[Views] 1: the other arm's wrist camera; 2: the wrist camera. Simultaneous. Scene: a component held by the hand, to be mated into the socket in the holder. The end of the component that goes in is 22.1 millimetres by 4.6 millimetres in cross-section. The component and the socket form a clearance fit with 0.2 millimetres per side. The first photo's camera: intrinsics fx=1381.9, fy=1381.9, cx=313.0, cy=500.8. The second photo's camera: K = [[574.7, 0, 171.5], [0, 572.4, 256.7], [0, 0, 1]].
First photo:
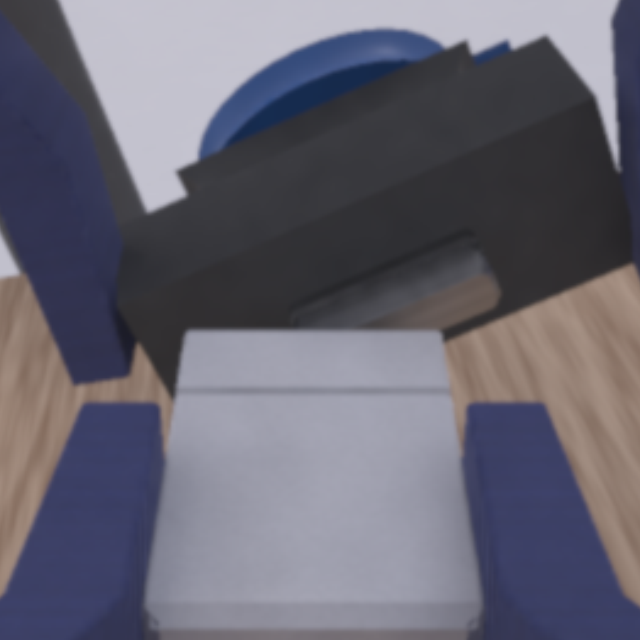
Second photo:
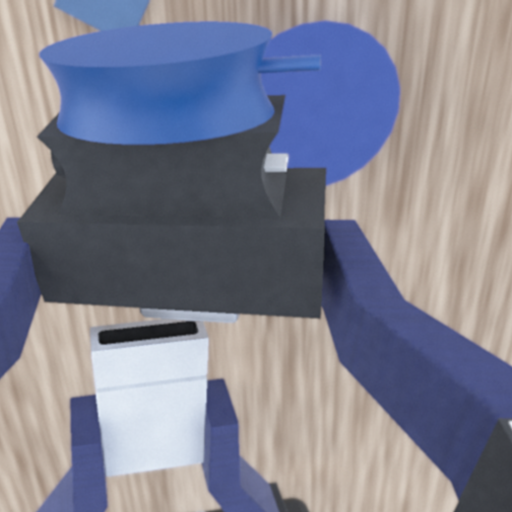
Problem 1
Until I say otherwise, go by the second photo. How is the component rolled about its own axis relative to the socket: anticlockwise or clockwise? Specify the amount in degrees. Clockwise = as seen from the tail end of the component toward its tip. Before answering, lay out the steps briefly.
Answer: Across its tip, its midline runs from (144, 310) to (237, 316)
Matched to the socket, that would run from (143, 323) to (236, 303)
So it's rolled about 23° clockwise
Final answer: Clockwise, 23°
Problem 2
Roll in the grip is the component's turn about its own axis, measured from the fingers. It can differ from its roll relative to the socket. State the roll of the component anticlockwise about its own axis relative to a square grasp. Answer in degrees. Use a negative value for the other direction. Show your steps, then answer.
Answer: Across its tip, its midline runs from (144, 310) to (237, 316)
Square in the fingers, that would run from (142, 317) to (238, 309)
So it's rolled about 12° clockwise
Final answer: -12
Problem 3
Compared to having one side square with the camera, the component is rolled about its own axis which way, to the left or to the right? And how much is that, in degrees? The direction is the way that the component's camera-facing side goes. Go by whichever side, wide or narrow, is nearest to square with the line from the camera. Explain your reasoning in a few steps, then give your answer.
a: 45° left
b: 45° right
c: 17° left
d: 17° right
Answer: Across its tip, its midline runs from (144, 310) to (237, 316)
Square to the camera, that would run from (142, 320) to (237, 306)
So it's rolled about 17° to the left
Final answer: c
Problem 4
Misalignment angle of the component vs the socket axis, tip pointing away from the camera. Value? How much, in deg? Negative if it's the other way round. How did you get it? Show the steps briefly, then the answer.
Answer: If it were straight, the component would be seen about 51° from end-on
It's seen about 48° from end-on
Its tail end leans 51 - 48 = 3° nearer to the camera, so its tip points further from the camera
Final answer: 3
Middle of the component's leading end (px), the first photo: (400, 327)
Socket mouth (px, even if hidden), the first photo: (313, 367)
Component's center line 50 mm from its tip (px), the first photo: (335, 144)
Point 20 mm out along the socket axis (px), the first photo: (313, 281)
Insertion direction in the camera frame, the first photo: [0.00, 0.57, -0.82]
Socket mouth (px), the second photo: (148, 332)
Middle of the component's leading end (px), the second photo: (190, 313)
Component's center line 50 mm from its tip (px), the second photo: (158, 93)
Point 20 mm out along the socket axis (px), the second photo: (145, 258)
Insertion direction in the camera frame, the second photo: [0.01, 0.83, 0.55]
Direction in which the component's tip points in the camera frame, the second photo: [0.12, 0.80, 0.59]
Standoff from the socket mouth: 5.5 mm
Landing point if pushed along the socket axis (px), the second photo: (189, 332)
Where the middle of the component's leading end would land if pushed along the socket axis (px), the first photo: (403, 353)
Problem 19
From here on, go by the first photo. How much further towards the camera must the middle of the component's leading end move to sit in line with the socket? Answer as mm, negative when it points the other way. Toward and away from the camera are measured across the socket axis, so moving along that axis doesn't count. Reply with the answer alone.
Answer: -1.0
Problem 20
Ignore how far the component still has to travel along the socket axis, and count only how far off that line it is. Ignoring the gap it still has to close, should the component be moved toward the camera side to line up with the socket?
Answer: No
